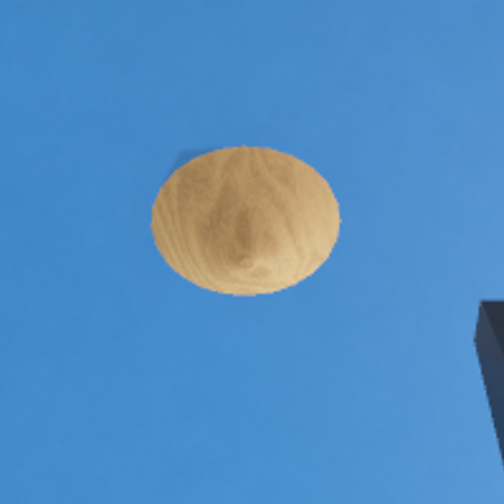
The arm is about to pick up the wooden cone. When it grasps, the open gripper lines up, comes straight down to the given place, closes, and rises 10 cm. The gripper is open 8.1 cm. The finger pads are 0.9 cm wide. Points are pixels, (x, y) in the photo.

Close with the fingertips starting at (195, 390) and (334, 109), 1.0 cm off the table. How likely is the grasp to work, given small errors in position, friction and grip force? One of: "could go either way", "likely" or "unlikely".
unlikely
